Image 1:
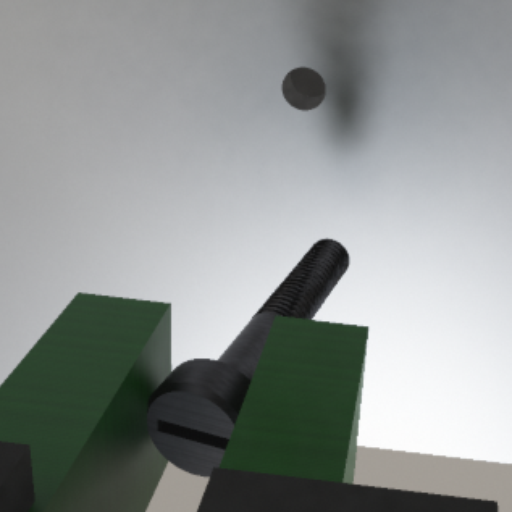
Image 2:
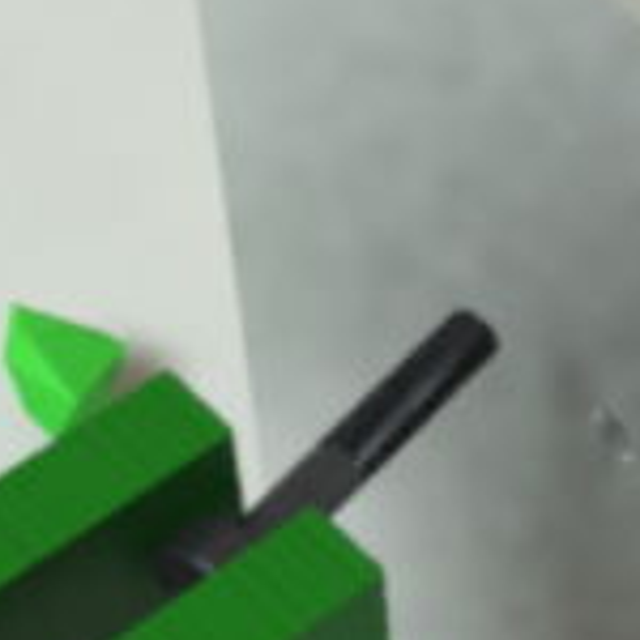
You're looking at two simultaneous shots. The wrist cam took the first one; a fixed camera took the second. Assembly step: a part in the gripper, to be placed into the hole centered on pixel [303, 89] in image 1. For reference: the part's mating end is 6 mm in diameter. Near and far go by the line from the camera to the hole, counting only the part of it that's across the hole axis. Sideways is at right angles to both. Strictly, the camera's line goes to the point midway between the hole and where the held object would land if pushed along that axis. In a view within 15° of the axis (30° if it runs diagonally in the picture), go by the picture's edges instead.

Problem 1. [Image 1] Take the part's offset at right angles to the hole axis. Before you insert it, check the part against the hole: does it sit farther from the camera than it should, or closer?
Farther
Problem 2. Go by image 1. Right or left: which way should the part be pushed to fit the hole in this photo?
It should be pushed to the left.
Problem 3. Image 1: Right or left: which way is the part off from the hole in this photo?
It's off to the right.
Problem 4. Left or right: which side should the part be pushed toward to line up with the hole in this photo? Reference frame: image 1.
left
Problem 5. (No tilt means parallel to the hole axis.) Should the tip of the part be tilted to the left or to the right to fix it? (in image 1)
The tip should be tilted to the left.
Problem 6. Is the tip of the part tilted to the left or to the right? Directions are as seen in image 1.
The tip is tilted to the right.
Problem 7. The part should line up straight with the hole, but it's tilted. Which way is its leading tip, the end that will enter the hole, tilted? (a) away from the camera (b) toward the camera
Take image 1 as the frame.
b
